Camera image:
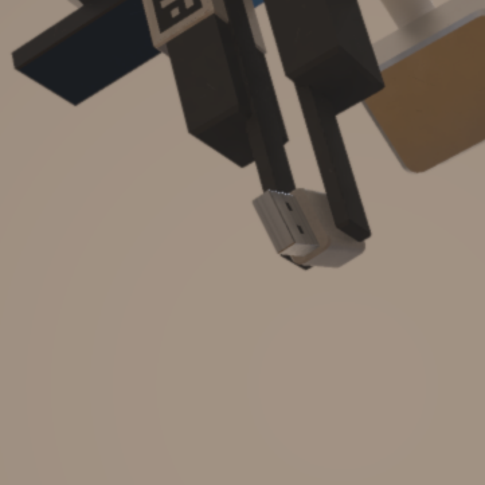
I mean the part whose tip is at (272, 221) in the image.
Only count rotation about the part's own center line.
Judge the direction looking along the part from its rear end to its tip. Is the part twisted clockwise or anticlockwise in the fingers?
Clockwise
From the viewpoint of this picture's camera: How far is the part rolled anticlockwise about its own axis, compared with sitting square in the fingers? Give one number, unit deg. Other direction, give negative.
5
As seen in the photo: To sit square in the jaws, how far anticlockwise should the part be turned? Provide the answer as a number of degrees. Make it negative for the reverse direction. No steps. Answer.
-5
